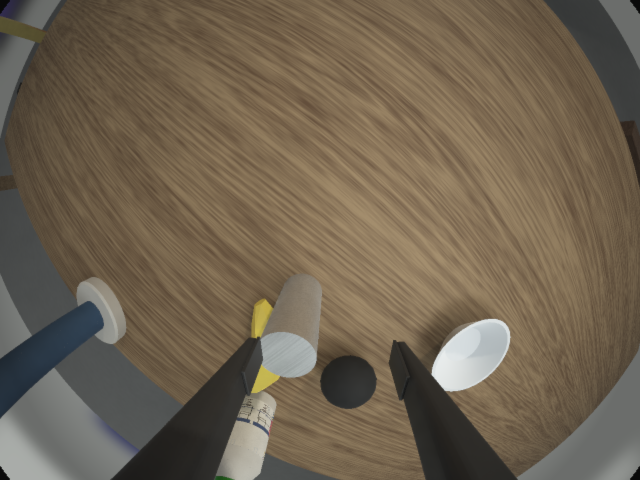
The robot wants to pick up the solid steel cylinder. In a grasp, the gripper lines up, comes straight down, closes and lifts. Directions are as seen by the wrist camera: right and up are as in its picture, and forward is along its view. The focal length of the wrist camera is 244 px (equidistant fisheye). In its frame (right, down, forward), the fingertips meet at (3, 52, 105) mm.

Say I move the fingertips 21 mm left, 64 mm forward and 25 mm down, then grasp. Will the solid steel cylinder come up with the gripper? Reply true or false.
false

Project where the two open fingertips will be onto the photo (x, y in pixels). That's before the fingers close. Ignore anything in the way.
(255, 341) and (336, 346)

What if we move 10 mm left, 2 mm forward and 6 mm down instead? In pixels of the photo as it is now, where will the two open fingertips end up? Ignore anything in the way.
(244, 355) and (368, 362)

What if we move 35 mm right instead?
(336, 350) and (454, 343)
